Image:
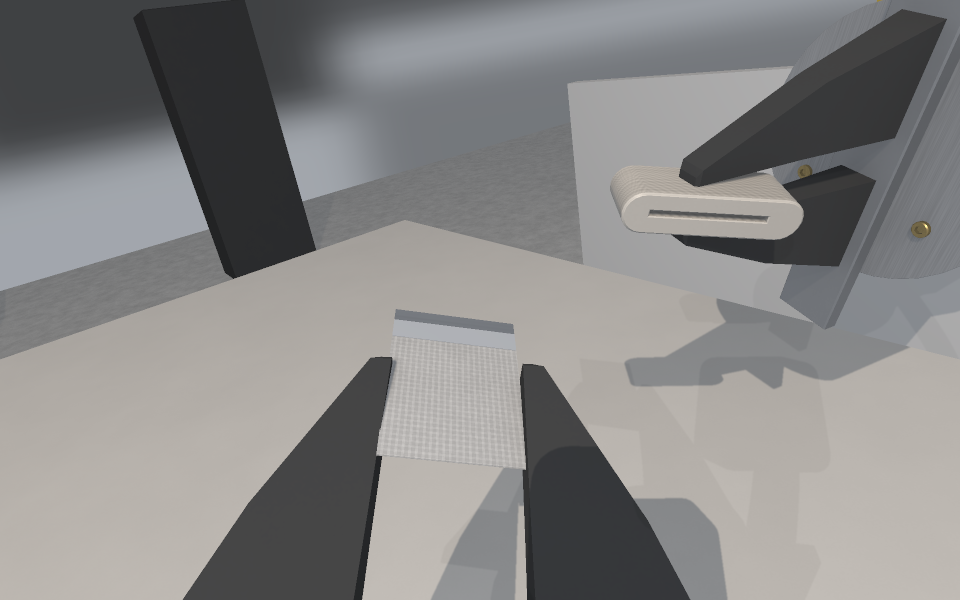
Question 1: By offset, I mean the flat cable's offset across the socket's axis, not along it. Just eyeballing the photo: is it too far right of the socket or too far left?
It's too far left.
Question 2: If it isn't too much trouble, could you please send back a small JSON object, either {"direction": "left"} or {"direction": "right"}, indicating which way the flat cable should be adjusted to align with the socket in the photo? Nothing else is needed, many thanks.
{"direction": "right"}
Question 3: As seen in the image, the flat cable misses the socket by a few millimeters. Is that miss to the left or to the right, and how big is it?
To the left, 66.8 mm
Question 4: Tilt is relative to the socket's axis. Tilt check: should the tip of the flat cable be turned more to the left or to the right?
right
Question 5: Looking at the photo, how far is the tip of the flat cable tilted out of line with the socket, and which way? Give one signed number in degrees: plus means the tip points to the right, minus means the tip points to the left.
-1.8°
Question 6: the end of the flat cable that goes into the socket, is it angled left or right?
left
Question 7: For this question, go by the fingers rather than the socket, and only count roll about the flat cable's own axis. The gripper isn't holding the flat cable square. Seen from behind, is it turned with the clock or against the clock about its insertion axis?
It's turned with the clock.
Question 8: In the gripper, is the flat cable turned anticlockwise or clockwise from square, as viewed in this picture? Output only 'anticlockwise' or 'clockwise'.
clockwise
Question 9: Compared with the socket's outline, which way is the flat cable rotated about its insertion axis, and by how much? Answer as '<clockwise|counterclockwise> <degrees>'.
clockwise 7.1
